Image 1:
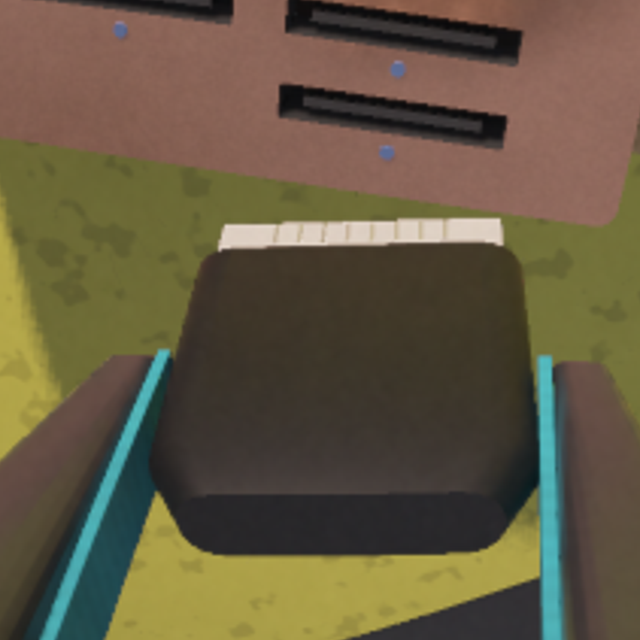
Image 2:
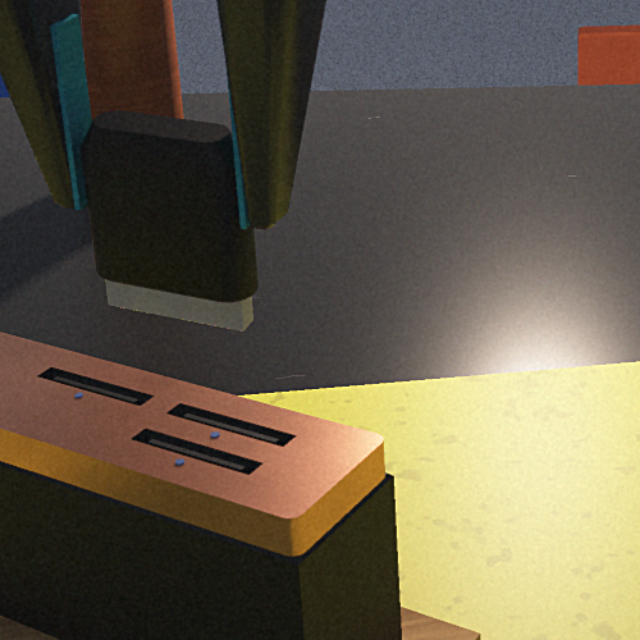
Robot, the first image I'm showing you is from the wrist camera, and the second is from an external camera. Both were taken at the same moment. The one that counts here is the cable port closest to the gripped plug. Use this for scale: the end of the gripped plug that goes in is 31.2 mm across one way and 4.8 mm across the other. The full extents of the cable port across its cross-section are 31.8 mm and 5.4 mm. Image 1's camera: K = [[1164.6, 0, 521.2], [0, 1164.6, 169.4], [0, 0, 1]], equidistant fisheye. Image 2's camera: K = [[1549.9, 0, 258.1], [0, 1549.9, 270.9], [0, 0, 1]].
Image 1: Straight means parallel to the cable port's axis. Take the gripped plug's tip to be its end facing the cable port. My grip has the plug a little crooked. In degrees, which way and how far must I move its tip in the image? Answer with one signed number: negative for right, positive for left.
-5°
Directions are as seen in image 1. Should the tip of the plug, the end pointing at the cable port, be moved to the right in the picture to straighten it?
Yes
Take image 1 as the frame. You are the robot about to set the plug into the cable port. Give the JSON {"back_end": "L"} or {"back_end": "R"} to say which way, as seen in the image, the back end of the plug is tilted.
{"back_end": "R"}
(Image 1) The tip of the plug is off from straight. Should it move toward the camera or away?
away
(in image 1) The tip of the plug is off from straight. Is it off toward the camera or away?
toward
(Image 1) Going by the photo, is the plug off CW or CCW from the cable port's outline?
It's off 9° CCW.
